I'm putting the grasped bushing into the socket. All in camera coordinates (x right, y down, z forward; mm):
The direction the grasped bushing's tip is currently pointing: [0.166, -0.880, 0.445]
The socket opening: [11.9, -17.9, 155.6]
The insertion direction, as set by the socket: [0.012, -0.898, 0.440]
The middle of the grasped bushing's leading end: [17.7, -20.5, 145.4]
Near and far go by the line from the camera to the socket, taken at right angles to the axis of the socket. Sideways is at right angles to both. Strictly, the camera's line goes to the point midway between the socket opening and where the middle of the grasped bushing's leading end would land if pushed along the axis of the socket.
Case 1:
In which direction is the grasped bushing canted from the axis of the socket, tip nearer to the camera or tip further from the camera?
further

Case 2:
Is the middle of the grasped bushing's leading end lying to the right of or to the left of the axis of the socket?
right

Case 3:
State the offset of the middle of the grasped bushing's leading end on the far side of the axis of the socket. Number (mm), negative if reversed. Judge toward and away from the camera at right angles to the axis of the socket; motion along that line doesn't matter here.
-9.6

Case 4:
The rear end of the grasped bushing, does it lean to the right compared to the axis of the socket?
no
